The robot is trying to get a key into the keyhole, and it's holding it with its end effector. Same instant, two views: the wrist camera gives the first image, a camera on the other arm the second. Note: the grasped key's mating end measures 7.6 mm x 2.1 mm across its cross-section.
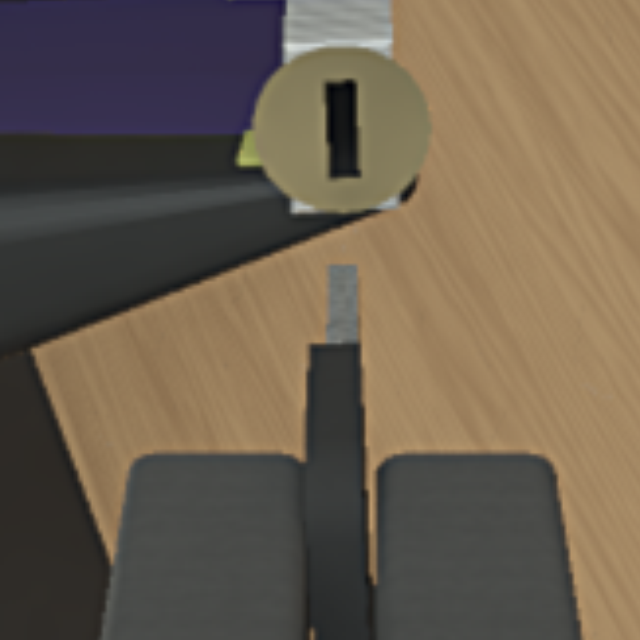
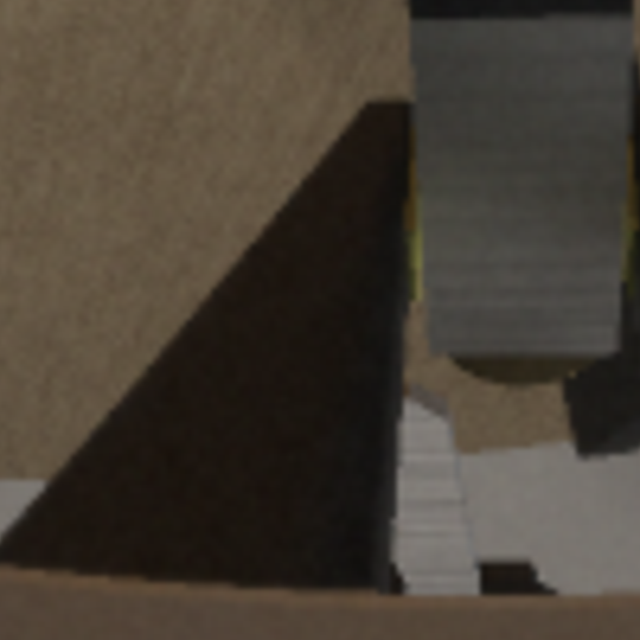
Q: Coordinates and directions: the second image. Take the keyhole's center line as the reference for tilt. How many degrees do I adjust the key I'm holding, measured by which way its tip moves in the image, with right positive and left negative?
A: 4.2°

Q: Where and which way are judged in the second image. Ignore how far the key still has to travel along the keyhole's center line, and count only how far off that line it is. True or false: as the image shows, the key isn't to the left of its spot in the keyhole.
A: False
